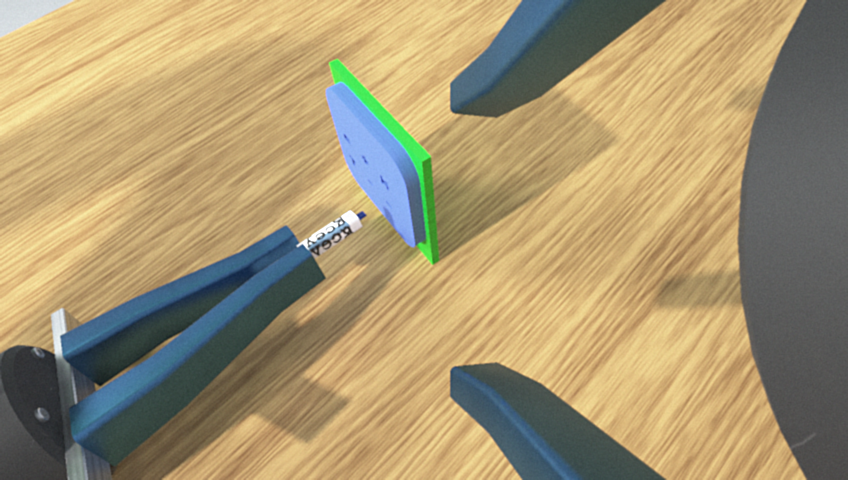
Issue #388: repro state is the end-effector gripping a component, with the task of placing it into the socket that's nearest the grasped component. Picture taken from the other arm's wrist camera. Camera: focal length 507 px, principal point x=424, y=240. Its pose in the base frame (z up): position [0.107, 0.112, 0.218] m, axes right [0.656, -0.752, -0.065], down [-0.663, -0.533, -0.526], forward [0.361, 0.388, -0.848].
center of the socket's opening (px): x=389, y=204
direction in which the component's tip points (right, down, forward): [0.78, -0.55, 0.28]
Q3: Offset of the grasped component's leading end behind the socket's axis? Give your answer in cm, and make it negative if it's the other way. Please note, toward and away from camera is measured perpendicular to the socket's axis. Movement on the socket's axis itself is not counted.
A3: 0.2
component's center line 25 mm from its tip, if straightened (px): x=316, y=241
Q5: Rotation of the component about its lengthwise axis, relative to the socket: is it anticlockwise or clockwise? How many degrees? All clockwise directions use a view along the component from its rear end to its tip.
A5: Unclear from this view: probably between 20 degrees clockwise and 29 degrees anticlockwise. A closer look or another angle would help.
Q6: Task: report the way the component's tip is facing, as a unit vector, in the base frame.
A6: [0.98, -0.18, 0.00]
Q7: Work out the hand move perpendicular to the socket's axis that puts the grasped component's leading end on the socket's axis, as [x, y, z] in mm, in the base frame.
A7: [-0.8, -3.0, 0.2]
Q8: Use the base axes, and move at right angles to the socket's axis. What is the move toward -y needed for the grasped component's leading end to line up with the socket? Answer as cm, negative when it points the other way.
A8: 0.3
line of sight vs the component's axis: 77 degrees
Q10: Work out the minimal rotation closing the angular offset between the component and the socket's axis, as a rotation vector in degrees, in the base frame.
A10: [0, 0, -4]
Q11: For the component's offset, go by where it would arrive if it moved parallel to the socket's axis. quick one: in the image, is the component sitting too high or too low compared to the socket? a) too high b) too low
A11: a
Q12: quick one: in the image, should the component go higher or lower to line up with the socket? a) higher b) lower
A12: b
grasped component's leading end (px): x=364, y=213
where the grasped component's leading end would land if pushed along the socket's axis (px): x=385, y=200
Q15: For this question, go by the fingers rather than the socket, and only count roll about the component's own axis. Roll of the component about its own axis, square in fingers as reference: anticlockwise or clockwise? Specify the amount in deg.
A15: Unclear from this view: probably between 12 degrees clockwise and 36 degrees anticlockwise. A closer look or another angle would help.
